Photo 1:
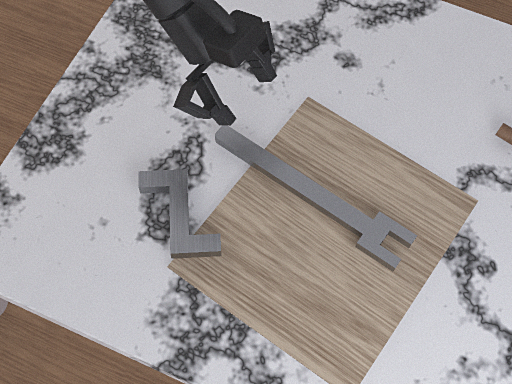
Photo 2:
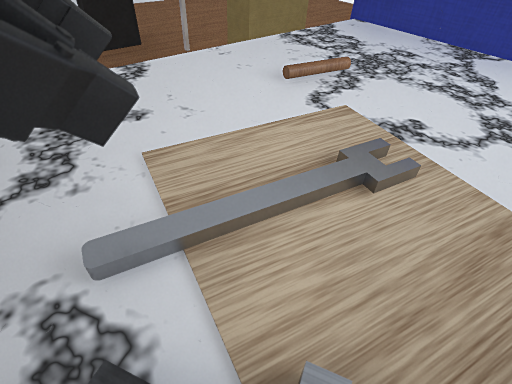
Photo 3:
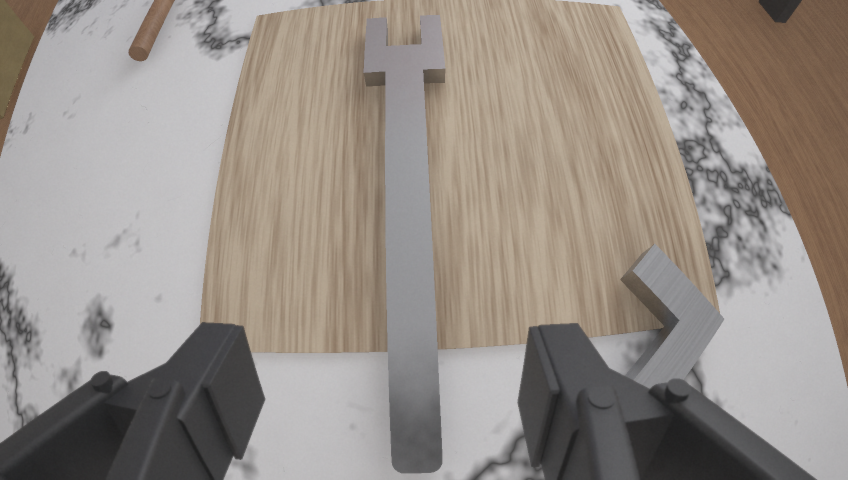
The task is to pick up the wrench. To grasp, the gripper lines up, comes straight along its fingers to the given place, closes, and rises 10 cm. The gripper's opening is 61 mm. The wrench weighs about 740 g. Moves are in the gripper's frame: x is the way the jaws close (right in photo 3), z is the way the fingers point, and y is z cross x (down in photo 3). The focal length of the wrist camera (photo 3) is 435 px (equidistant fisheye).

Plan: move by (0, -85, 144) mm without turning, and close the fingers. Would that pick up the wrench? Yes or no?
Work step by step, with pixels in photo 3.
Open fingertips: (342, 15) and (469, 11)
Their height above the table: 74 mm
Way in: clear.
Between the pads: nothing. They close 74 mm to the side of it.
Answer: No
